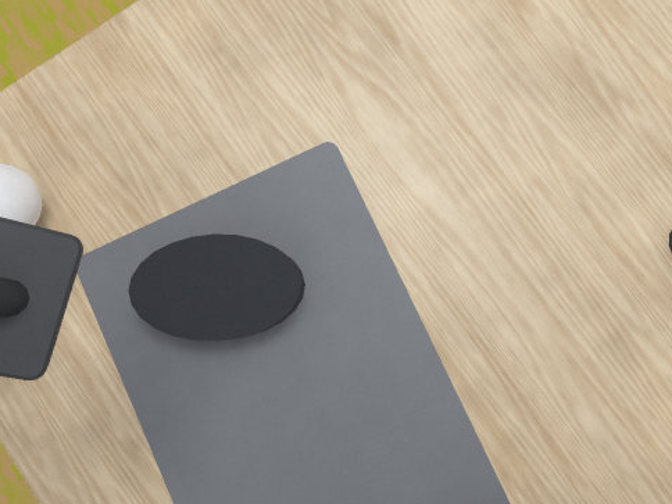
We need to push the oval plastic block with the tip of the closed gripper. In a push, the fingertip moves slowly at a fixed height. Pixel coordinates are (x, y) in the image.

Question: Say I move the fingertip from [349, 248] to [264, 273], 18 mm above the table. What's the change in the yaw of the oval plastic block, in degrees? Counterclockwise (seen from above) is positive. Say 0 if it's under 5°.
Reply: 0
